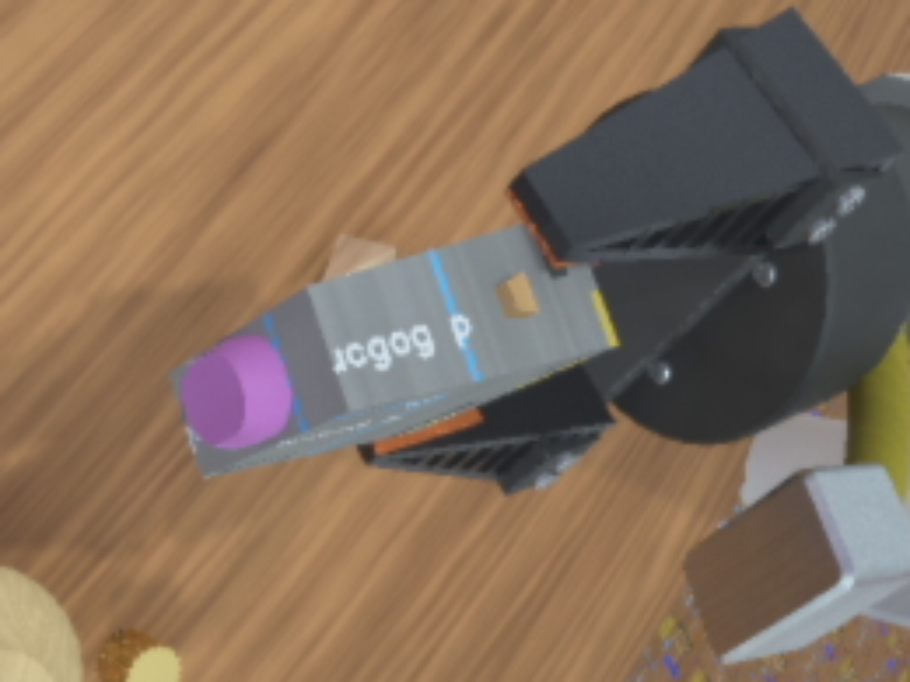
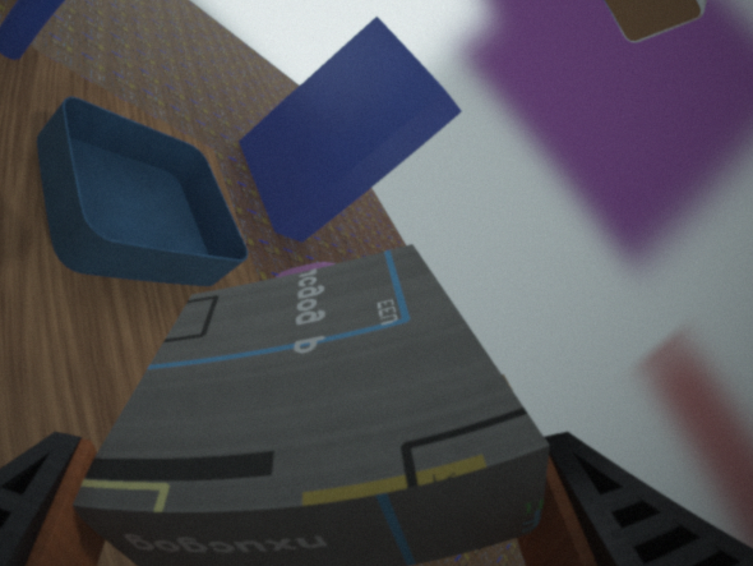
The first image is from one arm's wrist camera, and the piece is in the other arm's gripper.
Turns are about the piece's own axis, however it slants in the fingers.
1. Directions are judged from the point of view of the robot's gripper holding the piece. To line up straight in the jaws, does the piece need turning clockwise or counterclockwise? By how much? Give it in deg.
clockwise, 16 degrees
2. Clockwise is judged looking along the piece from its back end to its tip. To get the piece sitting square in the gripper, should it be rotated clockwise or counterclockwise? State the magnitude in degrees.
clockwise, 16 degrees
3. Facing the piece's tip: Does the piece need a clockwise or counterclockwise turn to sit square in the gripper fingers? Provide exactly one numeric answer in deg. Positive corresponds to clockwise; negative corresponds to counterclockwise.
-16
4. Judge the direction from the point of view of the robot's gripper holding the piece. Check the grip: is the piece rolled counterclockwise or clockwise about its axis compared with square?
counterclockwise
